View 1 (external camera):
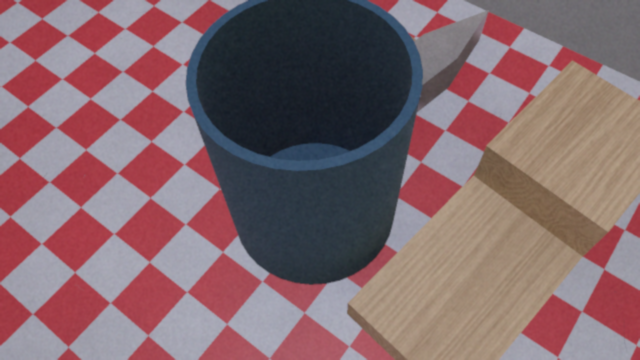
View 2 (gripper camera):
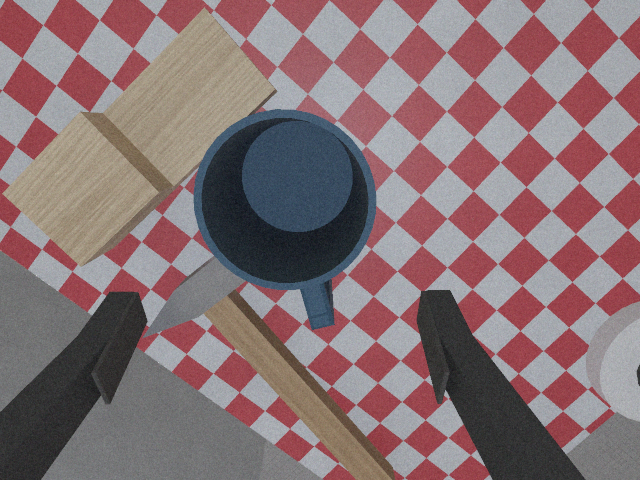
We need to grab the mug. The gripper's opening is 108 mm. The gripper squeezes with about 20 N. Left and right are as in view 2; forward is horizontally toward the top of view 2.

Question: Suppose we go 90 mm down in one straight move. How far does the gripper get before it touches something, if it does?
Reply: All the way
